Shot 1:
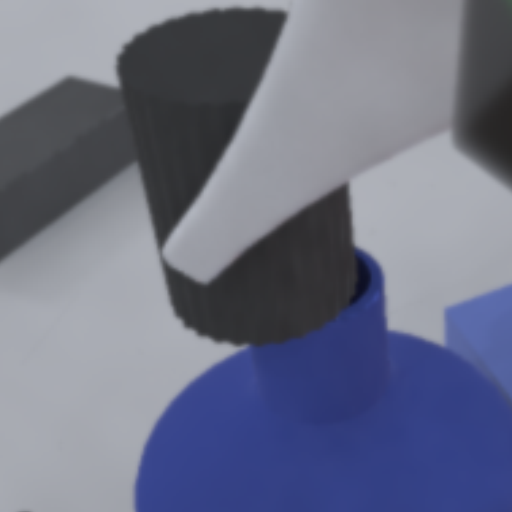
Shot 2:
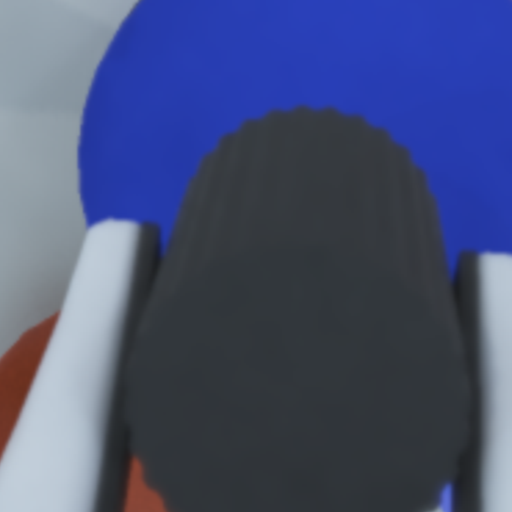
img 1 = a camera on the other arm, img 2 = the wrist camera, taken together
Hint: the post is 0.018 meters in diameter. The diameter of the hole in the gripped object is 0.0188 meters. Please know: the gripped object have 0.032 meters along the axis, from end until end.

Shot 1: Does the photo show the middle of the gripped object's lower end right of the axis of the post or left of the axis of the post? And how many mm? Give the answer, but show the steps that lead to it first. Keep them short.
Leading end at (264, 285), post at (312, 280)
Gap along the axis ≈ 0.1 mm
Pushed straight on, it lands at (264, 286)
Its miss has a component of 48.0 px left
Scale that way ≈ 8.09 px/mm
Offset = 48.0 / 8.09 = 5.9 mm
Answer: 5.9 mm left
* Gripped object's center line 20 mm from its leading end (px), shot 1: (242, 146)
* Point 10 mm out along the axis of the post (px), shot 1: (304, 214)
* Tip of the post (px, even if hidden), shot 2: (321, 294)
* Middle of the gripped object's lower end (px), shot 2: (309, 231)
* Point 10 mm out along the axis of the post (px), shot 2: (318, 345)
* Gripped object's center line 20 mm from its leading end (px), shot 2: (301, 331)
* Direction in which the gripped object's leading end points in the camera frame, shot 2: [0.06, -0.13, 0.99]
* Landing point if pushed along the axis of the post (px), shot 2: (309, 231)
